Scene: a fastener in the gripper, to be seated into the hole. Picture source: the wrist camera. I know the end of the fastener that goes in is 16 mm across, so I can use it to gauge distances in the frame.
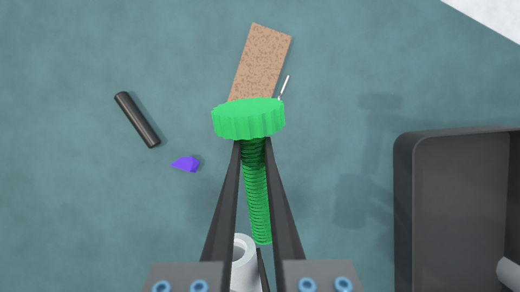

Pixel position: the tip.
[264, 236]
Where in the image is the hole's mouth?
[231, 249]
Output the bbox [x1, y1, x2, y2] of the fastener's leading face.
[253, 229, 275, 244]
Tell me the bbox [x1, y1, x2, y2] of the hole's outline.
[218, 240, 245, 260]
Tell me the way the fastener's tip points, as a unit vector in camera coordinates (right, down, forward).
[0.11, 0.91, 0.40]
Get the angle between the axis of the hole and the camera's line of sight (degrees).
46.9 deg
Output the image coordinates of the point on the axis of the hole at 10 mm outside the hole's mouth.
[229, 237]
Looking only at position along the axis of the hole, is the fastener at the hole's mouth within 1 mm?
Yes
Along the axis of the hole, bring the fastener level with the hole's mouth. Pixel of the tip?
[264, 236]
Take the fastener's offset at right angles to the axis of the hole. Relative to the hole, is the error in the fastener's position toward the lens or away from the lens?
Away from the lens
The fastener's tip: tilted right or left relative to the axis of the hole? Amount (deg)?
0.0 deg
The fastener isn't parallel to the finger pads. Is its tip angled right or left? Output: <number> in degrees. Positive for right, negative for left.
6.6
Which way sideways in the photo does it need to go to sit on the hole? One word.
left
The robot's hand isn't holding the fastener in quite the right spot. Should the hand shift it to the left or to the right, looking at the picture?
It should shift it to the left.
